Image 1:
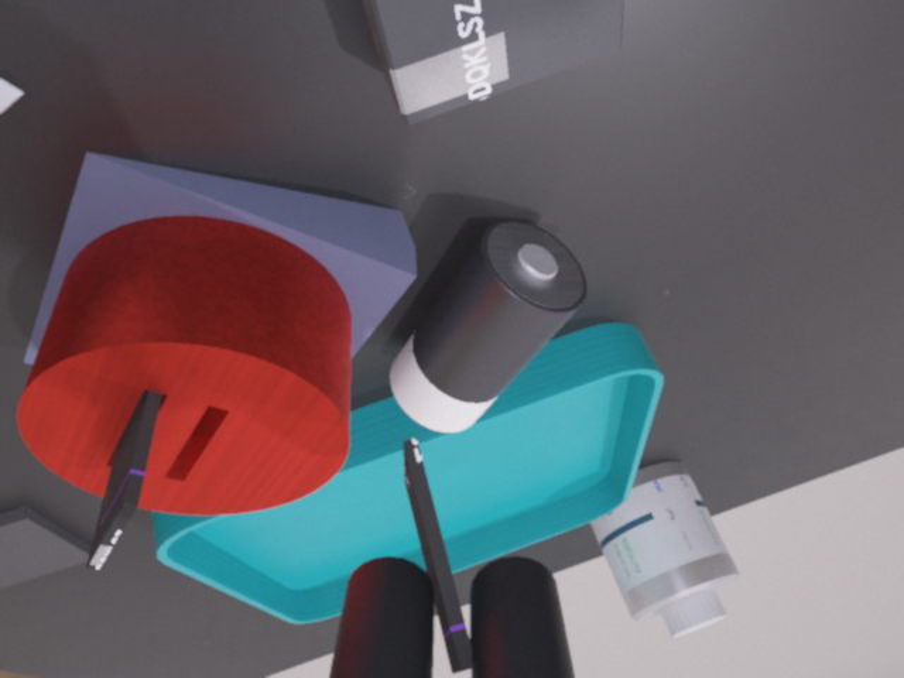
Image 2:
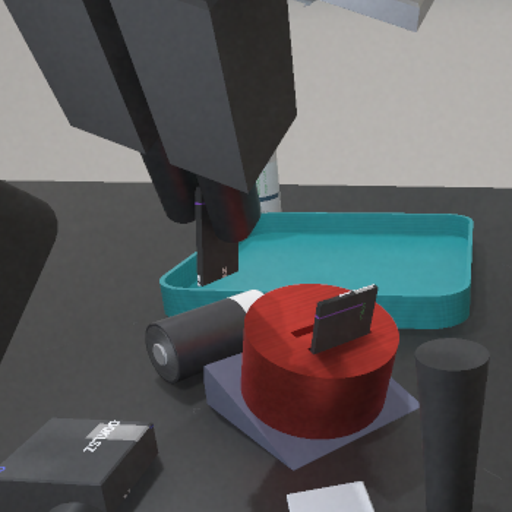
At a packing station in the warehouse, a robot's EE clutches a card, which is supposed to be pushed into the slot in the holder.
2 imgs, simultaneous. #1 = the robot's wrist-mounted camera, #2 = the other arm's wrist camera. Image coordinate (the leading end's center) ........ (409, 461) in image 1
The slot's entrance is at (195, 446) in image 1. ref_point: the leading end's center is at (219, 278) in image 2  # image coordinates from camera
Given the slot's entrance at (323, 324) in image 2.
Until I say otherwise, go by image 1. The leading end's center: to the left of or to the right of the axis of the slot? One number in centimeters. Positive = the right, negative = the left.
3.53
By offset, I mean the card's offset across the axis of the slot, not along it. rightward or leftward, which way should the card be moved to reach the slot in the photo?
leftward
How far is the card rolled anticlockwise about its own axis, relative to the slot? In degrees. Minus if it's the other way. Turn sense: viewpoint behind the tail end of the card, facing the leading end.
31
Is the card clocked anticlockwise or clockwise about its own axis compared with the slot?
anticlockwise
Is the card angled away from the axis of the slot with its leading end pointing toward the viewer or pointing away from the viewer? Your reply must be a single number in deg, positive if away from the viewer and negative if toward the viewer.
-13
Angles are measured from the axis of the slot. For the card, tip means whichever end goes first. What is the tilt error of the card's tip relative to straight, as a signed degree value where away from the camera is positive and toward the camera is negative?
-13°
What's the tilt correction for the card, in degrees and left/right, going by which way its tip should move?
14° right
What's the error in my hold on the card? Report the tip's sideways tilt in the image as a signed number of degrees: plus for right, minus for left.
-14°
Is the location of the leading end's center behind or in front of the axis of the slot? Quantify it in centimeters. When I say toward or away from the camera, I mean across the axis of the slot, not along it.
1.38 cm in front
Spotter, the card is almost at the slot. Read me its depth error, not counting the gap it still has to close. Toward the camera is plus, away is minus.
+13.8 mm
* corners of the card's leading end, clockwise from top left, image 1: (402, 440), (416, 437), (415, 478), (404, 481)
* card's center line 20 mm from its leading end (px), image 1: (441, 587)
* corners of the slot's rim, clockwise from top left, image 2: (290, 332), (348, 312), (354, 317), (296, 337)
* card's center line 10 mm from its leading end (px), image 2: (218, 249)
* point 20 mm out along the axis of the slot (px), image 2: (330, 276)
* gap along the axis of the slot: 0.98 cm
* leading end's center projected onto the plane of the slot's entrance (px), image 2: (218, 301)
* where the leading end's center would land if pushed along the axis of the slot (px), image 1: (407, 411)
